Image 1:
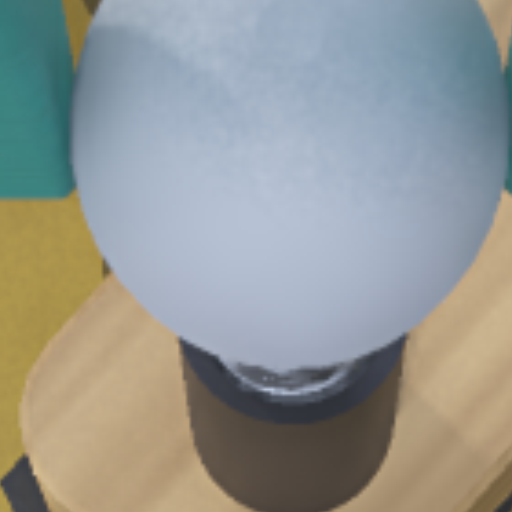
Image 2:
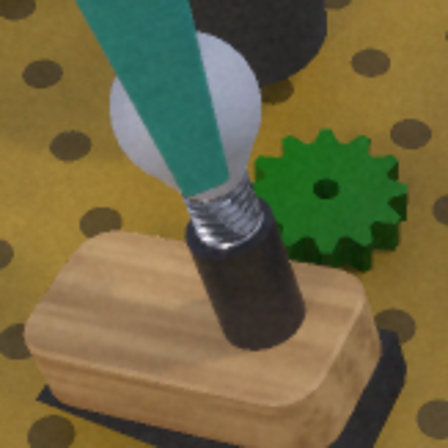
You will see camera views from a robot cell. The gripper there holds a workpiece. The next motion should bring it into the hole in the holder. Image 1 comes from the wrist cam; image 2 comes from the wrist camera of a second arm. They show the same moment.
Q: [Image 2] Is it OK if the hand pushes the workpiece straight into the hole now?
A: Yes. It's lined up and straight, so guide it straight in.

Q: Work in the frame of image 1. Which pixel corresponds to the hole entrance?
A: [292, 306]

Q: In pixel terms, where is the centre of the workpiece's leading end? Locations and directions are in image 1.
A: [290, 310]

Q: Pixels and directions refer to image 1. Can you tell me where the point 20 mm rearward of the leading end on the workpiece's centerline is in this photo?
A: [290, 206]

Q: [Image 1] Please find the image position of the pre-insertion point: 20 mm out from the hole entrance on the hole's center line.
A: [292, 202]

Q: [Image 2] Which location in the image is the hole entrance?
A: [229, 225]

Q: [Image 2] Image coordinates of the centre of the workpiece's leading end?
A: [230, 225]

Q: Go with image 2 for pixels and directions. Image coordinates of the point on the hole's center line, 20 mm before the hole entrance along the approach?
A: [200, 151]

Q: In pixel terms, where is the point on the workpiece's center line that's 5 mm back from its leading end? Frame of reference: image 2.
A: [223, 207]

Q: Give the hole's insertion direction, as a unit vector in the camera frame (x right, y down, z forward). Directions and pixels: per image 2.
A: [0.22, 0.67, 0.71]

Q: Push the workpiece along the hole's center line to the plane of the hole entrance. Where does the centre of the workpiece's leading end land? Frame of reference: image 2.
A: [230, 225]

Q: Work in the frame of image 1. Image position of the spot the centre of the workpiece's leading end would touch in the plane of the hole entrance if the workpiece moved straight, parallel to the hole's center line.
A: [290, 311]

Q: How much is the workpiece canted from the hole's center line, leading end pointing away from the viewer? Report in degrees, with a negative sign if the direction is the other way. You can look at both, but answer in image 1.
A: 0
